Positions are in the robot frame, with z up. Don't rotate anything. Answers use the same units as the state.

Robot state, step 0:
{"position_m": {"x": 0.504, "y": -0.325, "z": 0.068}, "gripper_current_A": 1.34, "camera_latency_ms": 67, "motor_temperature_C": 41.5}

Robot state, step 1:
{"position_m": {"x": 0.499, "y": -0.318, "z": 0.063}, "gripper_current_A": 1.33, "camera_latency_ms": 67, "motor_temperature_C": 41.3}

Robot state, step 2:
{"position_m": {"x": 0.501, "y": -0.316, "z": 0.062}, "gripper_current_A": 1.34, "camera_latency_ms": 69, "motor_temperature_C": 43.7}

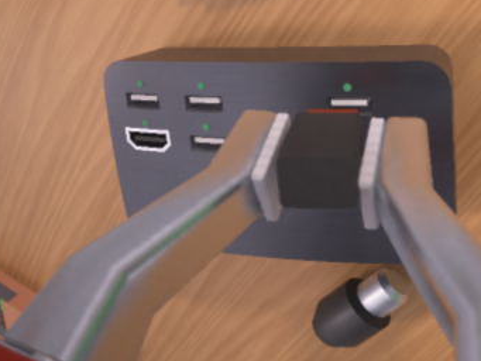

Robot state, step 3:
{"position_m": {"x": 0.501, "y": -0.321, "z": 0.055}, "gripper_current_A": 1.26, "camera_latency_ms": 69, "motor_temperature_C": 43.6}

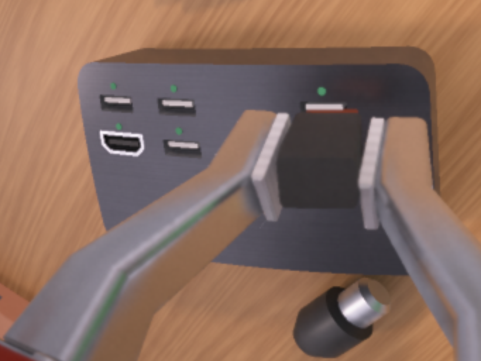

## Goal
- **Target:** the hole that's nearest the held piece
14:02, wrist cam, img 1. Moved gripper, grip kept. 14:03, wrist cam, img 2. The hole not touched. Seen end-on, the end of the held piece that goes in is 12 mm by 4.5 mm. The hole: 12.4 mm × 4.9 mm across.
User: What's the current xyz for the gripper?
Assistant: {"x": 0.501, "y": -0.321, "z": 0.055}
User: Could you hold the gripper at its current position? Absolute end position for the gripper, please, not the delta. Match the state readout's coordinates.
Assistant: {"x": 0.501, "y": -0.321, "z": 0.055}
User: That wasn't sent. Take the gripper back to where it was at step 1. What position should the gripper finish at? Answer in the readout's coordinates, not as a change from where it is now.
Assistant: {"x": 0.499, "y": -0.318, "z": 0.063}
